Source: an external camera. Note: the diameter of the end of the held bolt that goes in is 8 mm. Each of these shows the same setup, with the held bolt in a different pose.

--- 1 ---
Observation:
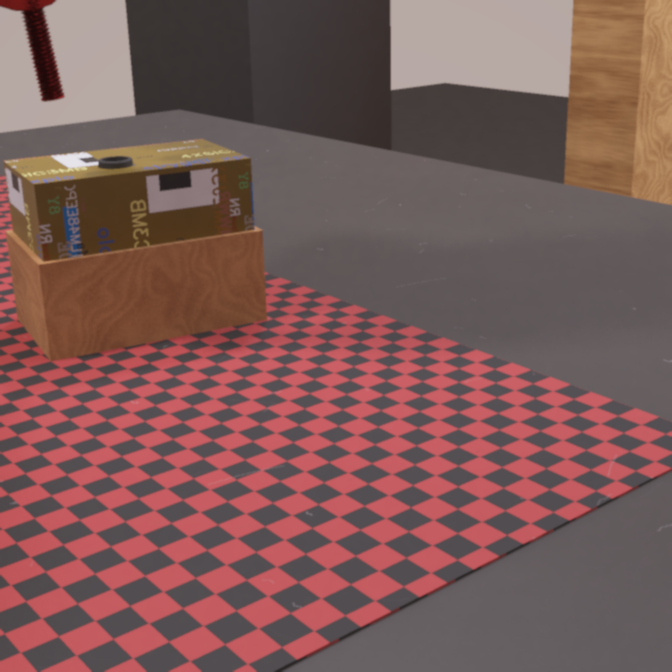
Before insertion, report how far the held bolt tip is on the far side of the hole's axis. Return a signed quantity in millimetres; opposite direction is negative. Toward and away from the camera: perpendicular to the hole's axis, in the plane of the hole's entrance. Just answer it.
-12
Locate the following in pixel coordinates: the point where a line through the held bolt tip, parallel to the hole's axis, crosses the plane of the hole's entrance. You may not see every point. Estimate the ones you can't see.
(61, 169)
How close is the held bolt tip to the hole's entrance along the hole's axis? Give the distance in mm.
23 mm

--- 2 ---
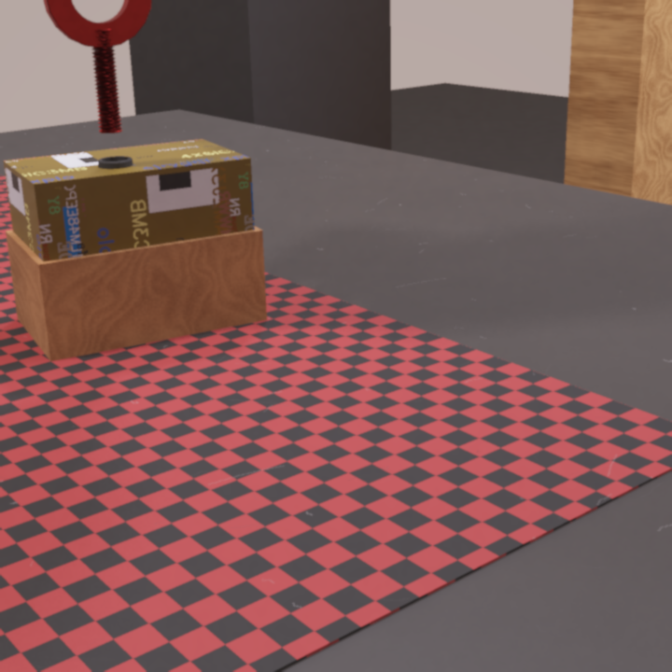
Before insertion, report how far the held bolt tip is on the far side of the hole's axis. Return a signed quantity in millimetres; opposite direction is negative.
-1
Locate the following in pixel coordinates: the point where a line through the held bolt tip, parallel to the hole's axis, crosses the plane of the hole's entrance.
(113, 159)
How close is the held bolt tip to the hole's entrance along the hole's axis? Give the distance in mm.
10 mm

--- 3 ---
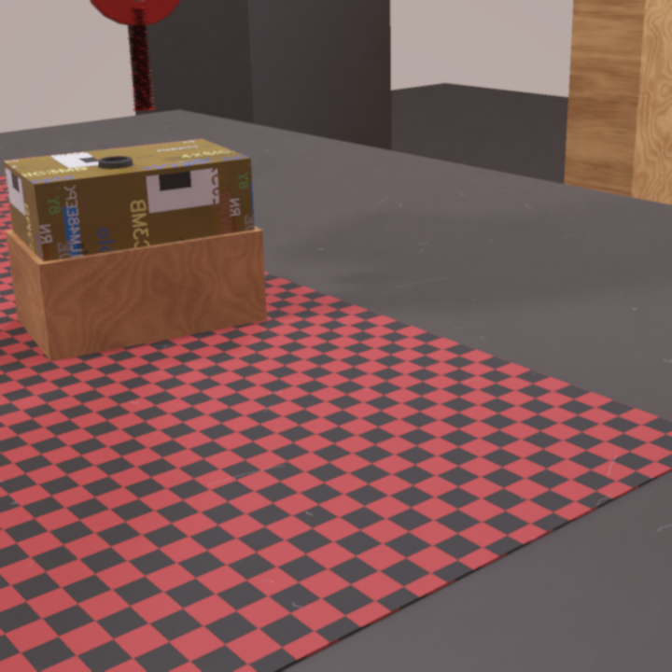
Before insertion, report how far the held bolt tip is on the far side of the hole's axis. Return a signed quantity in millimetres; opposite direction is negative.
4
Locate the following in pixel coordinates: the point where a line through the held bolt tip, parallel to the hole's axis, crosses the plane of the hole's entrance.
(147, 154)
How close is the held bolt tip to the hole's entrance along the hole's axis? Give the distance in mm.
15 mm

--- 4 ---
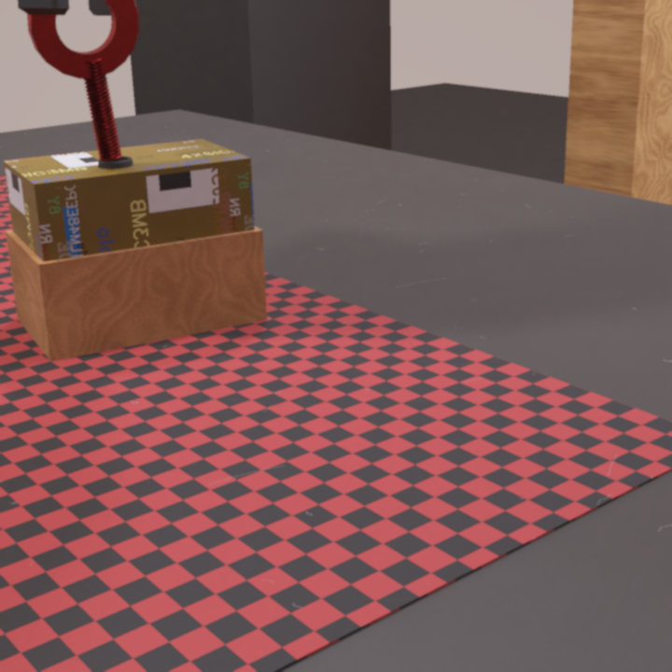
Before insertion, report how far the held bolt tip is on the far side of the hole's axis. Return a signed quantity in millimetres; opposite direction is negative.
-1
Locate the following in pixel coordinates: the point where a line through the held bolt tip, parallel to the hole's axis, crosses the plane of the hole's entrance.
(110, 159)
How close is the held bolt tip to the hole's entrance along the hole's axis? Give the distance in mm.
1 mm

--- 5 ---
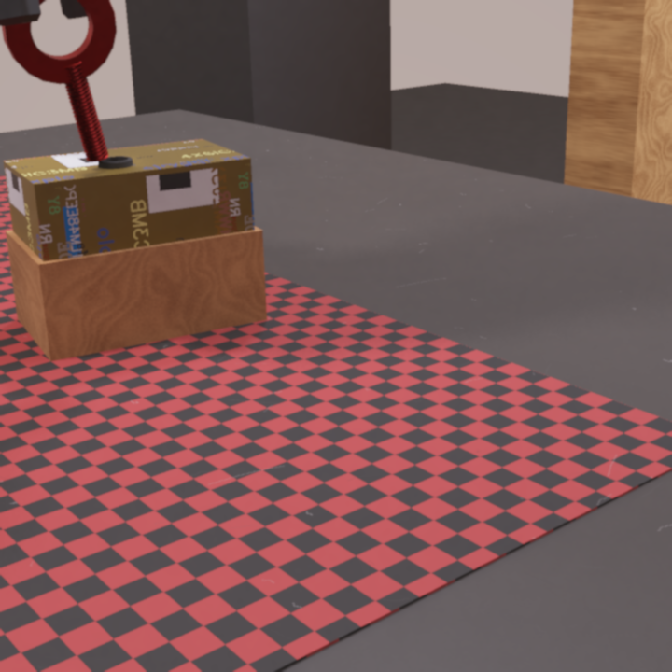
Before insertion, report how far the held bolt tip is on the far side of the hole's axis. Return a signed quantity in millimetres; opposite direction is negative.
-4
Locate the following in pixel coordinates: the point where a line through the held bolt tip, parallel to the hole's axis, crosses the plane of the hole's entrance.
(98, 161)
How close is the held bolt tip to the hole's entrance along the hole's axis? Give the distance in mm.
2 mm

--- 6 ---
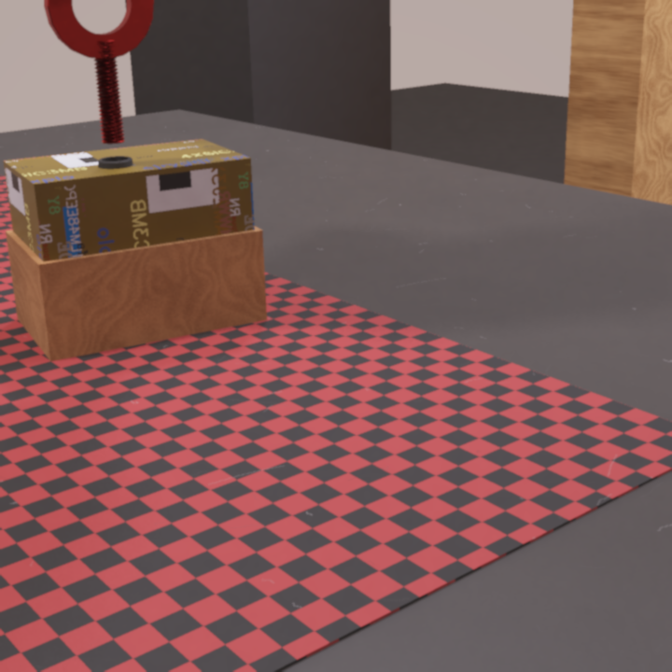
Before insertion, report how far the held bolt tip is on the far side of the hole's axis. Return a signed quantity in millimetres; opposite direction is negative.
0
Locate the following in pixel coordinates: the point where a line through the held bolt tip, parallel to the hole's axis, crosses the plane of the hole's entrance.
(115, 158)
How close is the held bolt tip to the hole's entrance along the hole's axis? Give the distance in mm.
6 mm
